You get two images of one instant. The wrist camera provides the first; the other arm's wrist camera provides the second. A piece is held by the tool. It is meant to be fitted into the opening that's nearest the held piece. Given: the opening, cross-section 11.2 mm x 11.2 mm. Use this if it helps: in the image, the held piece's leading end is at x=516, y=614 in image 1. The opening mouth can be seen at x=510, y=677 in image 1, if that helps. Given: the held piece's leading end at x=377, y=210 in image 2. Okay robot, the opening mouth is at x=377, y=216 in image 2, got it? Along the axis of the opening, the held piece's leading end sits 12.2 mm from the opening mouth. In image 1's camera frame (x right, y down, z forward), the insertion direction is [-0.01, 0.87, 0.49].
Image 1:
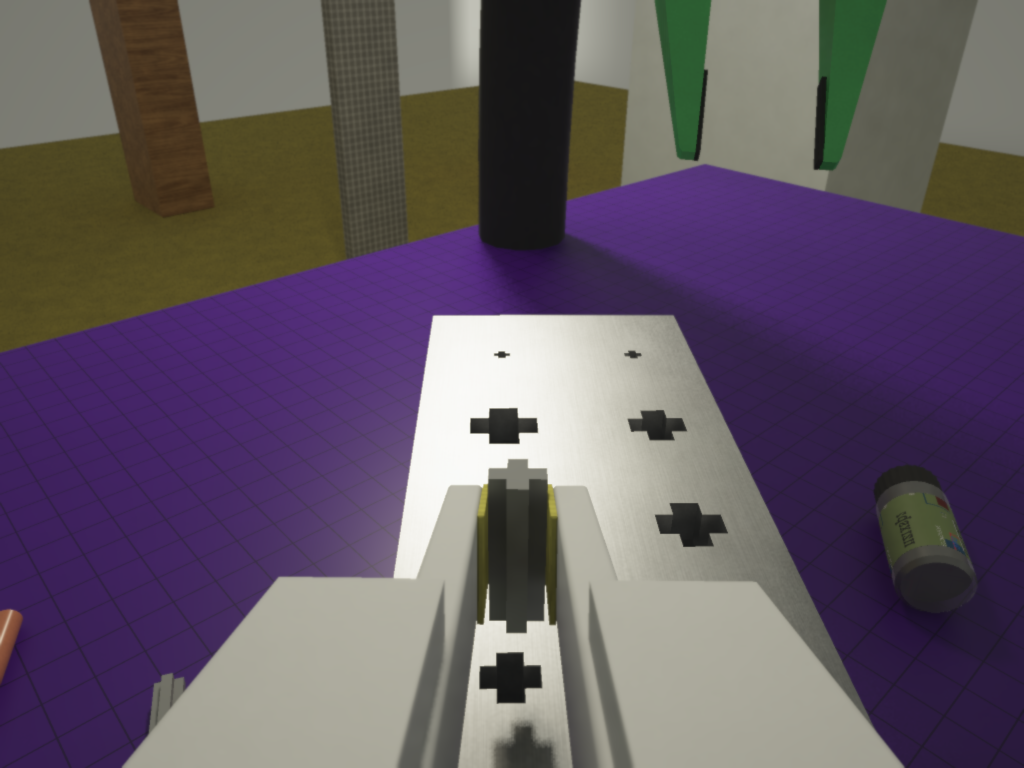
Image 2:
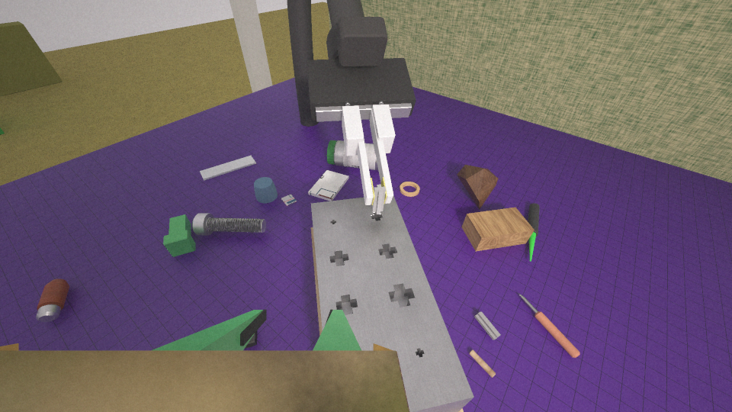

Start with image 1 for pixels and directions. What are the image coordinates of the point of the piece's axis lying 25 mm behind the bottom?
x=517, y=495
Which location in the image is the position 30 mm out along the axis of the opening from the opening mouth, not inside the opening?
x=512, y=551
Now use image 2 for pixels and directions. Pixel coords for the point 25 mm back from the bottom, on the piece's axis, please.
x=379, y=191
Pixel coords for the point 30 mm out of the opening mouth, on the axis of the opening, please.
x=378, y=193
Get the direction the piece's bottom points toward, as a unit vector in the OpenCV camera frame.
[-0.05, 0.66, 0.75]
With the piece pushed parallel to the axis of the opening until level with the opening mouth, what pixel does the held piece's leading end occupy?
x=376, y=219
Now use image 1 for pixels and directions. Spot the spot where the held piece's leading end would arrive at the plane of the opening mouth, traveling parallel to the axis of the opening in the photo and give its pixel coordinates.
x=515, y=661
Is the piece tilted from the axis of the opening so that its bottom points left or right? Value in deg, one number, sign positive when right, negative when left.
0.4
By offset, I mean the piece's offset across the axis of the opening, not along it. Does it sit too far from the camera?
Yes.
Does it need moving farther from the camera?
No.
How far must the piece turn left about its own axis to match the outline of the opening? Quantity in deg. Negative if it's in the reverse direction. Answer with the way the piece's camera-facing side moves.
-2.0
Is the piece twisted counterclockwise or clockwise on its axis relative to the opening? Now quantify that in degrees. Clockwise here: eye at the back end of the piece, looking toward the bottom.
Clockwise, 2.0°
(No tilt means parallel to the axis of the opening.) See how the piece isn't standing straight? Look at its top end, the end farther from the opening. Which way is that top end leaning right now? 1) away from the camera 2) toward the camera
1
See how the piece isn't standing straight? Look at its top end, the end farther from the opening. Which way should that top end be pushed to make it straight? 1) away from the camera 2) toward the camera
2
